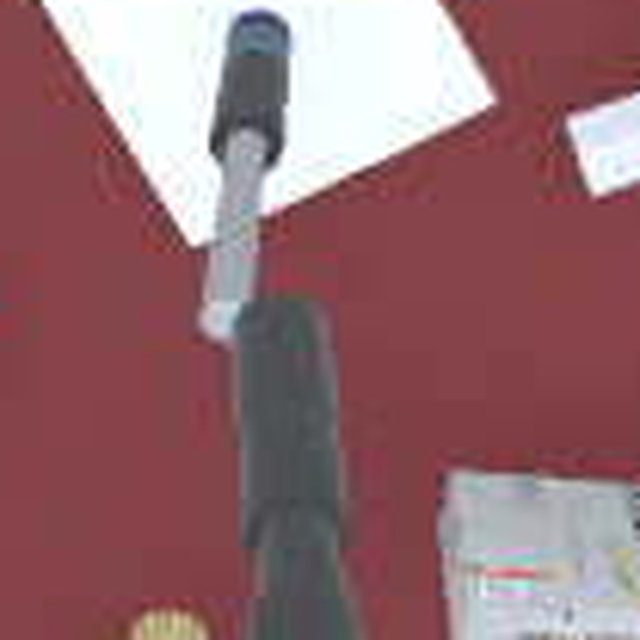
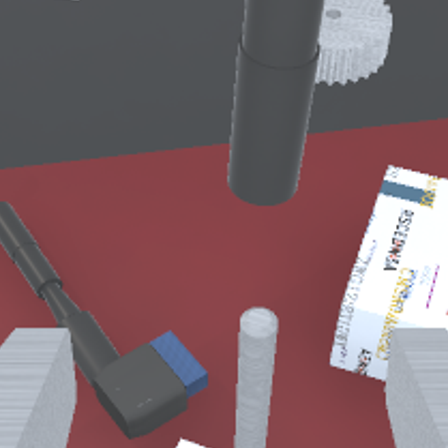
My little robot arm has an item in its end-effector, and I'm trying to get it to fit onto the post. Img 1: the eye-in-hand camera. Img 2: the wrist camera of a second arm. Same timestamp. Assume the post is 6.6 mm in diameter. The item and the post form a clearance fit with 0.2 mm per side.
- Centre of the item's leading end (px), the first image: (279,331)
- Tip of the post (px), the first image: (224,325)
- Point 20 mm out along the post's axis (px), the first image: (215,398)
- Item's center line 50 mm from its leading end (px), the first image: (300,566)
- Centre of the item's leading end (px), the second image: (262,182)
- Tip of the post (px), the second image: (259,318)
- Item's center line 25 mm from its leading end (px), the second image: (279,44)
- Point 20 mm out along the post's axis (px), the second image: (265,239)
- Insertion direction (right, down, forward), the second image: [-0.03, 0.55, 0.83]
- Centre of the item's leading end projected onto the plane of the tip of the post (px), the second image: (257,263)
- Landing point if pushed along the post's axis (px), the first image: (283,263)

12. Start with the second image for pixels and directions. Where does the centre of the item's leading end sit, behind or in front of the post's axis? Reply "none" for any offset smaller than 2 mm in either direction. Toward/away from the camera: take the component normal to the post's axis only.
Behind

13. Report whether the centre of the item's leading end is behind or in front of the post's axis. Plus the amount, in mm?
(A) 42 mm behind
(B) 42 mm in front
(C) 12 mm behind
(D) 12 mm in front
C

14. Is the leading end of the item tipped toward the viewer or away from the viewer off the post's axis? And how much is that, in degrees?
Toward, 2 degrees
